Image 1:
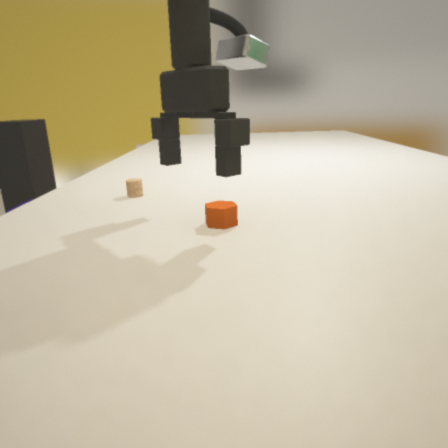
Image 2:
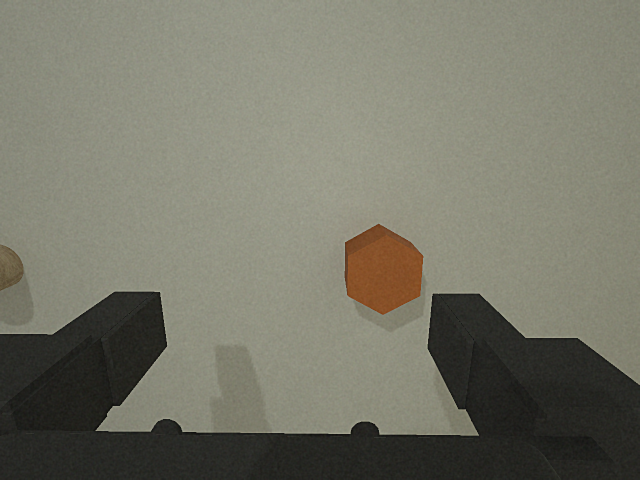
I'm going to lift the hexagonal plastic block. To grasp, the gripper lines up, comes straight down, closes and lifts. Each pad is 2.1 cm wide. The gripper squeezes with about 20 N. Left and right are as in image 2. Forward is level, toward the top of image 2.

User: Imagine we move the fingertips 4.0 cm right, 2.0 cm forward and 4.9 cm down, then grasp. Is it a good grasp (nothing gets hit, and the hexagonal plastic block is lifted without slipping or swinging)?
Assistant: Yes.
